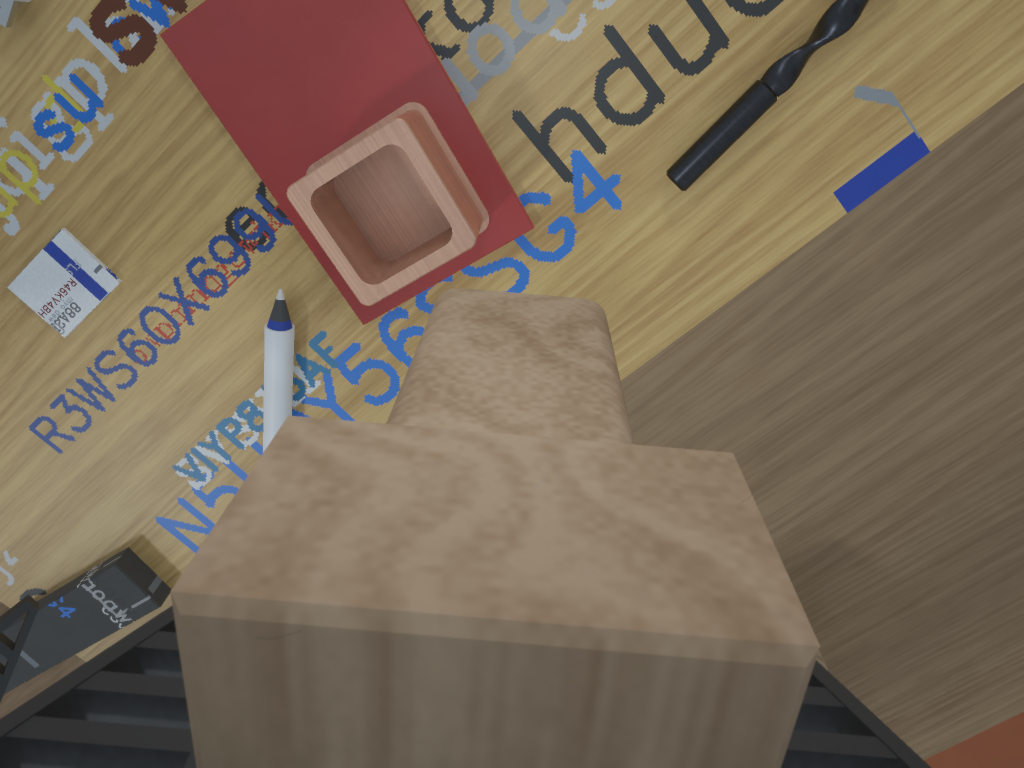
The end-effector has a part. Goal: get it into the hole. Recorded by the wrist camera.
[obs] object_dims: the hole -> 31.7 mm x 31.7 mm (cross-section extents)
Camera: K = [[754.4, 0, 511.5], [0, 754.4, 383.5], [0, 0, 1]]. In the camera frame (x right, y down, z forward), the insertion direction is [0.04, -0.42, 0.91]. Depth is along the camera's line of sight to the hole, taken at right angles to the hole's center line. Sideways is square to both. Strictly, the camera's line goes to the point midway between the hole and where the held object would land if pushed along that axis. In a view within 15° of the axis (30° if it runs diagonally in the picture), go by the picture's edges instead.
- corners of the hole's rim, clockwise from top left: (304, 196), (396, 137), (458, 237), (368, 290)
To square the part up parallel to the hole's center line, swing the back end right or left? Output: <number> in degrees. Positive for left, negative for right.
0.0
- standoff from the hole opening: 84.1 mm
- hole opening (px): (381, 217)
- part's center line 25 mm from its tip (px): (510, 438)
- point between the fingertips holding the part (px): (498, 570)
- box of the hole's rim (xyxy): [304, 137, 458, 290]
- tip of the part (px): (515, 373)
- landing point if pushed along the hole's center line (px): (525, 254)
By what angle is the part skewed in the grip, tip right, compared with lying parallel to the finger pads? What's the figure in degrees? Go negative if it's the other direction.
0.0
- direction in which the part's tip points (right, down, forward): [0.04, -0.42, 0.91]
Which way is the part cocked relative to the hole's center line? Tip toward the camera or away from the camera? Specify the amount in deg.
0.0°
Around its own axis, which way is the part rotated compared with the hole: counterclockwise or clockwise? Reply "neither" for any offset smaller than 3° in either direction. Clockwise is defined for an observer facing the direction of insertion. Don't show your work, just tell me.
clockwise
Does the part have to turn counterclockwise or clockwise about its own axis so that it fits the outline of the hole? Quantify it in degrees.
34.6° counterclockwise
